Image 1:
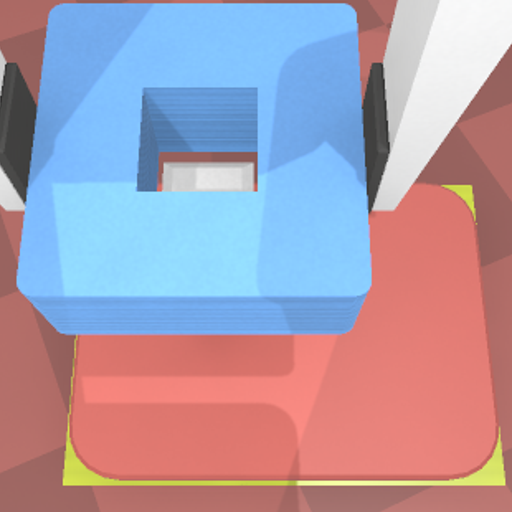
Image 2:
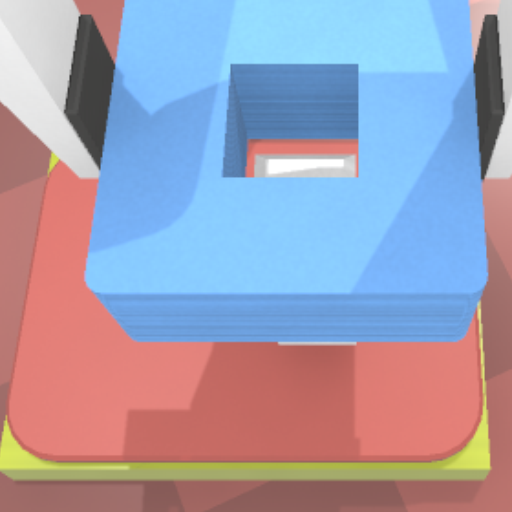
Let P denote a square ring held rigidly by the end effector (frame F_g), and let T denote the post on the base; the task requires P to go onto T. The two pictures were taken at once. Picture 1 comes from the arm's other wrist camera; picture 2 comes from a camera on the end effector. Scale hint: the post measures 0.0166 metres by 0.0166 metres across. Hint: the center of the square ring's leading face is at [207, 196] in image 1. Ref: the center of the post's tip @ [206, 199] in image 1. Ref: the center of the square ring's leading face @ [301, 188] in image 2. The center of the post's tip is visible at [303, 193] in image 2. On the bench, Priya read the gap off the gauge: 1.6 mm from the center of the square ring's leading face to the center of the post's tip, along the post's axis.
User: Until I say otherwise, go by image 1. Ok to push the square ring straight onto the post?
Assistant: Yes. It's lined up and straight, so push it straight on.
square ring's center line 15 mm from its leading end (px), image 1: [201, 157]
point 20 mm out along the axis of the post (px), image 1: [198, 145]
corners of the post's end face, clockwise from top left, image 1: [172, 167], [242, 167], [241, 232], [169, 232]
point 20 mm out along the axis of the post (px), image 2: [294, 129]
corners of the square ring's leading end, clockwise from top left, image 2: [158, 56], [452, 57], [469, 342], [124, 342]
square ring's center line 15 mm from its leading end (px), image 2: [295, 141]
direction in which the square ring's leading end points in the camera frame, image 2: [0.00, 0.43, 0.90]
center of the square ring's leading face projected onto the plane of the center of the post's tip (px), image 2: [302, 192]
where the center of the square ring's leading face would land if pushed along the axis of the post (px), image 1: [207, 200]
